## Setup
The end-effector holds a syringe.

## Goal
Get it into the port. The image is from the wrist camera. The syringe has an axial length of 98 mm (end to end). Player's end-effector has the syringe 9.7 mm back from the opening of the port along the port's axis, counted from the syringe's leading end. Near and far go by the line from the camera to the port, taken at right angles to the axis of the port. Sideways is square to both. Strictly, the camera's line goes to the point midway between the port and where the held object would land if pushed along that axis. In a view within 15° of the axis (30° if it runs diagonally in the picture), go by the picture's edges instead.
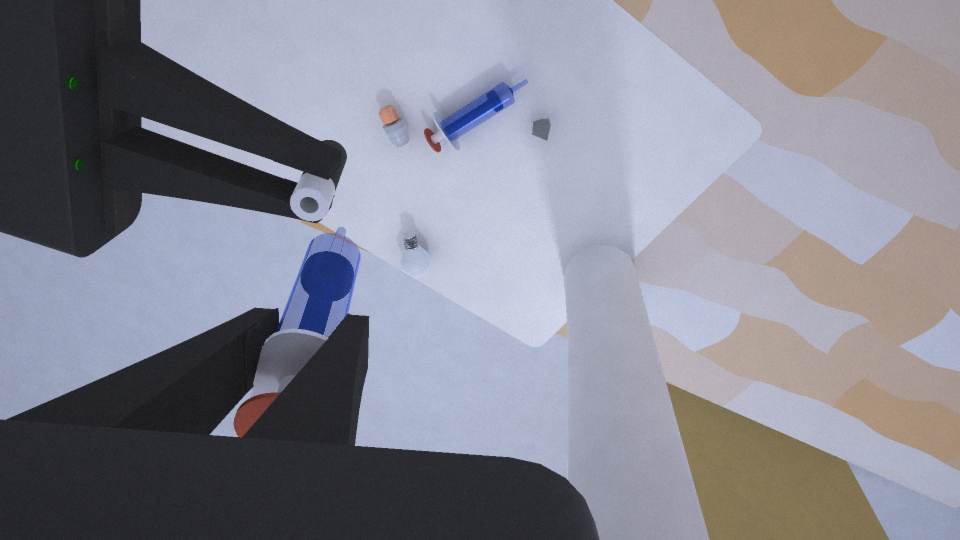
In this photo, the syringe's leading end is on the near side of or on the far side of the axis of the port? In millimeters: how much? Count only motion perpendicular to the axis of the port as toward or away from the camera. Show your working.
Tip at (341, 230), port at (309, 205)
Gap along the axis ≈ 9.7 mm
Pushed straight in, it lands at (345, 218)
Its miss has a component of 0.0 px to the far side
Scale that way ≈ 2.11 px/mm
Offset = 0.0 / 2.11 = 0.0 mm
=> 0.0 mm
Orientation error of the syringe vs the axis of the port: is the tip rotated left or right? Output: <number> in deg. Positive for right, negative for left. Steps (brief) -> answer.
Tip at (341, 230)
50 mm back along its center line: (317, 309)
If it were straight, that would be at (317, 309)
The difference has a component of 0.0 px left
At about 3.19 px/mm, that's 0.0 / 3.19 = 0.0 mm
Its tail end leans asin(0.0 / 50) = 0° that way
=> 0
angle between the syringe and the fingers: 22 degrees
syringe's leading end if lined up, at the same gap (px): (304, 217)
